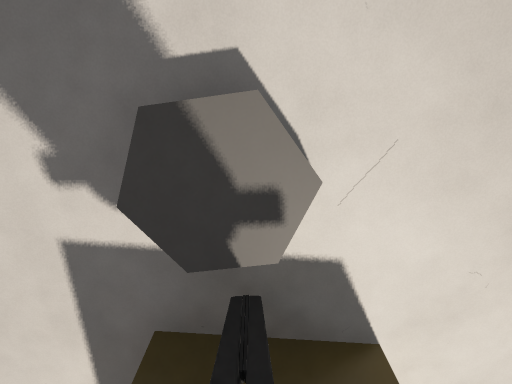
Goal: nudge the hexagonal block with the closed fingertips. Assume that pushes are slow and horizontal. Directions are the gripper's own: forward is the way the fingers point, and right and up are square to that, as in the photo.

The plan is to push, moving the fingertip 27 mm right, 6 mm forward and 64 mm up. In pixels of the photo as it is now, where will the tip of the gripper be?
(301, 180)

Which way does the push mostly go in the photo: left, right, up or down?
up

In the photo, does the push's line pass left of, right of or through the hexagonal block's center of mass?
Right of it

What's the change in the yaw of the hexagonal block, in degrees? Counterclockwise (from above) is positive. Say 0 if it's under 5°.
40
